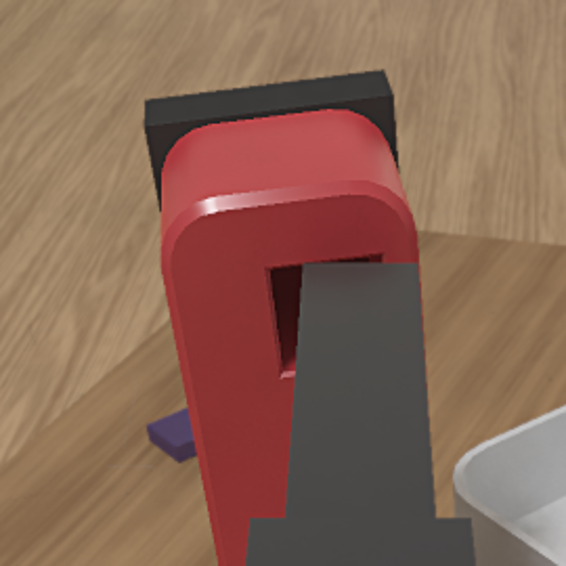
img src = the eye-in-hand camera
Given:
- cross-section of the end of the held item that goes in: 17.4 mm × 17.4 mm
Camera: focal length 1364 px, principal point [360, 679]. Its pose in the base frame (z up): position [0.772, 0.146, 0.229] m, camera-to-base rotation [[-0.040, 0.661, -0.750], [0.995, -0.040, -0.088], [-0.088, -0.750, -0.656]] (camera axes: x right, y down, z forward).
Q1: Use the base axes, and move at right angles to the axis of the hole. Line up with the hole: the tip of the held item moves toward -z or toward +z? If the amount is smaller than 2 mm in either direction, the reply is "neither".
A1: -z

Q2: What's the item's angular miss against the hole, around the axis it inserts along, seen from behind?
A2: 5 degrees clockwise

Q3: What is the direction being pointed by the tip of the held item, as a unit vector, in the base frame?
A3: [-1.00, -0.04, 0.00]

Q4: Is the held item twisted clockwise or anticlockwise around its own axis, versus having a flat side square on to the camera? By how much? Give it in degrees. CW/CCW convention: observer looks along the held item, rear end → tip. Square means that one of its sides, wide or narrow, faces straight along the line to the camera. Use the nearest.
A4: 0°

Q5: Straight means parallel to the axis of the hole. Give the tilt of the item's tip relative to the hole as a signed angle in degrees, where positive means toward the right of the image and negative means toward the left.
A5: +6°

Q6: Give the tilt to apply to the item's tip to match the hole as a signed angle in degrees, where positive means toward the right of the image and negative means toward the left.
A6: -6°

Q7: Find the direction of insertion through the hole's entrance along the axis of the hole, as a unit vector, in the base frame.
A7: [-0.99, -0.14, 0.00]

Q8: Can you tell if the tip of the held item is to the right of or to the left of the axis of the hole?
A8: right

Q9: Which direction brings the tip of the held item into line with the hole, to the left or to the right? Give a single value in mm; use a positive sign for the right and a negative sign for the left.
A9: -4

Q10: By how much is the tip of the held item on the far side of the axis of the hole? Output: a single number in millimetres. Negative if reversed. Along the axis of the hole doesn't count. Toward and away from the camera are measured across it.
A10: -3

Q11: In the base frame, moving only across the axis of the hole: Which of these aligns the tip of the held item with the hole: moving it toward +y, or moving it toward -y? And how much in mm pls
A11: 4 mm -y

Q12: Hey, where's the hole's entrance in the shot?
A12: [331, 316]

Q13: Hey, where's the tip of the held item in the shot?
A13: [360, 316]

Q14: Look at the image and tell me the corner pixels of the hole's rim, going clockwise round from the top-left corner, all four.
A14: [269, 271], [382, 256], [391, 359], [283, 374]

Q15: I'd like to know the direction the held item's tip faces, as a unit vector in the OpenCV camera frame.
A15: [0.00, -0.66, 0.75]

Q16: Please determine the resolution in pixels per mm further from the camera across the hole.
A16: 5.7

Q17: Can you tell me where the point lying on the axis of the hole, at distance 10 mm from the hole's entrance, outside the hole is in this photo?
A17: [337, 345]

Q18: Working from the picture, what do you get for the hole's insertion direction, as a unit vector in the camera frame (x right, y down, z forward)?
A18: [-0.11, -0.65, 0.75]

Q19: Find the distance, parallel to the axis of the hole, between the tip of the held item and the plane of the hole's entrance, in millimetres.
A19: 9 mm

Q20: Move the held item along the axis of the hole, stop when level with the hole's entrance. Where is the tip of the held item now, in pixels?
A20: [354, 292]

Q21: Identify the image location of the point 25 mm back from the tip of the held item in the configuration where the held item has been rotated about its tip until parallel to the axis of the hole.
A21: [379, 394]
